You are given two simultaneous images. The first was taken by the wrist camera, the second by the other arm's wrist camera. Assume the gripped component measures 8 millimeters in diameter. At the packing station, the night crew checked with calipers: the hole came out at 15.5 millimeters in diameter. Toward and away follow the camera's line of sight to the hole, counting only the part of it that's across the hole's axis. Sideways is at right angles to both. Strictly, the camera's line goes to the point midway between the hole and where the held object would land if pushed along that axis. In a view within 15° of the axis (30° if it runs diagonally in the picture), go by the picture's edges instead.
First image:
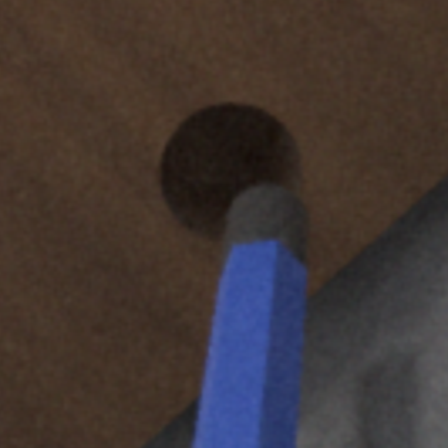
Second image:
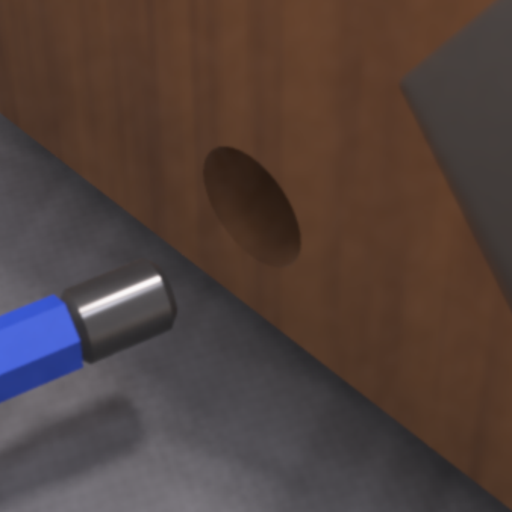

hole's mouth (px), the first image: [232, 174]
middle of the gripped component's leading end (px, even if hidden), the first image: [269, 217]
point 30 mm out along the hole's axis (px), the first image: [275, 276]
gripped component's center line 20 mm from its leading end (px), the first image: [257, 332]
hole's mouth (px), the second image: [250, 207]
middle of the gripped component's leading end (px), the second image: [164, 290]
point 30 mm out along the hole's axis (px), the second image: [35, 359]
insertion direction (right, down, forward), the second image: [0.72, -0.40, 0.56]
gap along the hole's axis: 14 mm
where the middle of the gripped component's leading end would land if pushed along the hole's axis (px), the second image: [259, 222]
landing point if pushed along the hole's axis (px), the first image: [249, 174]
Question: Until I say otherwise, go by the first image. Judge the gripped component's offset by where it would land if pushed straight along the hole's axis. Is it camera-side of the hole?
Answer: No.
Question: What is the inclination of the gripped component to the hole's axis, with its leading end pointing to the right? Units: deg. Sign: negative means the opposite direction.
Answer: 14.7
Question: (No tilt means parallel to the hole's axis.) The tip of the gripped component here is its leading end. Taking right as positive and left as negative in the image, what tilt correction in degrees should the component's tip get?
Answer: -14.7°
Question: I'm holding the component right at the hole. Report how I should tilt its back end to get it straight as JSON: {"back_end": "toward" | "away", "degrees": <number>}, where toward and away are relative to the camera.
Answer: {"back_end": "toward", "degrees": 5.2}
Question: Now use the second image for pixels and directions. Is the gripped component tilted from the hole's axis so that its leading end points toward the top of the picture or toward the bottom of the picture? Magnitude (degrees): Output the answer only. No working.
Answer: 12.7° down
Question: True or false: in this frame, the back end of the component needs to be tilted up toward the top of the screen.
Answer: False
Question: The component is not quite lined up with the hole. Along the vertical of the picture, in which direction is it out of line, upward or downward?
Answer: Downward
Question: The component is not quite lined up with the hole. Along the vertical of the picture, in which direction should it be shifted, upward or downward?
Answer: Upward
